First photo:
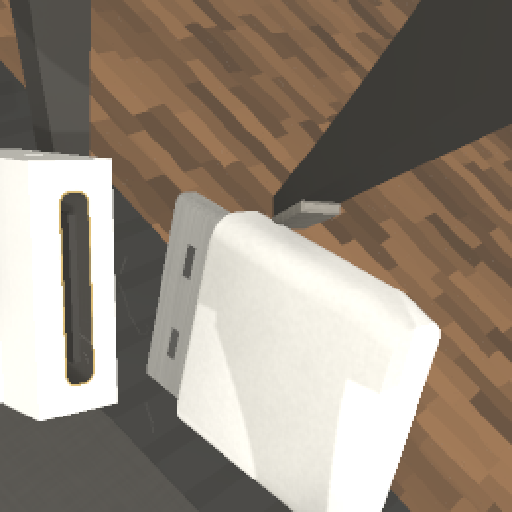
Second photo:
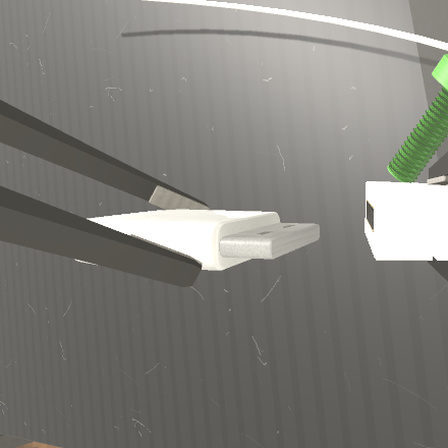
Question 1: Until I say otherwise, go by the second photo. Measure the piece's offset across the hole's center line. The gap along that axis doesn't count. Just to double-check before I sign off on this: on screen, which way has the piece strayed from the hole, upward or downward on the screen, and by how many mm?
Downward, 6.4 mm

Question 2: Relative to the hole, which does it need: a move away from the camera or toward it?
away

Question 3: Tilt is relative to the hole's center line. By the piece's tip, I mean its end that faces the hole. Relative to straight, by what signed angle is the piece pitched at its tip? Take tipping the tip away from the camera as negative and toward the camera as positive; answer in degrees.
+16°

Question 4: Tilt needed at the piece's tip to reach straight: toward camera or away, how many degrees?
Away, 16°

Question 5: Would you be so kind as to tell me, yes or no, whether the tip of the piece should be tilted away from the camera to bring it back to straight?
Yes
